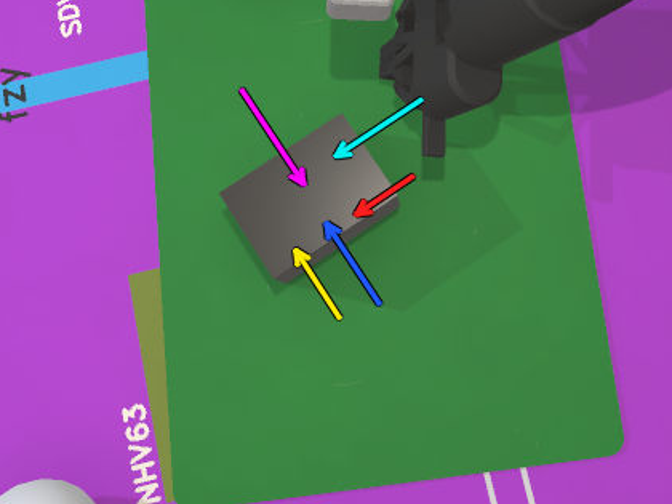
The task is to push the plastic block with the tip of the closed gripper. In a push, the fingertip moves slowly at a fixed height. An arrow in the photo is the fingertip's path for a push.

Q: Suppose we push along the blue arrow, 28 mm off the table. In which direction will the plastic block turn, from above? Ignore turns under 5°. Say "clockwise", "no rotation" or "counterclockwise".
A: no rotation
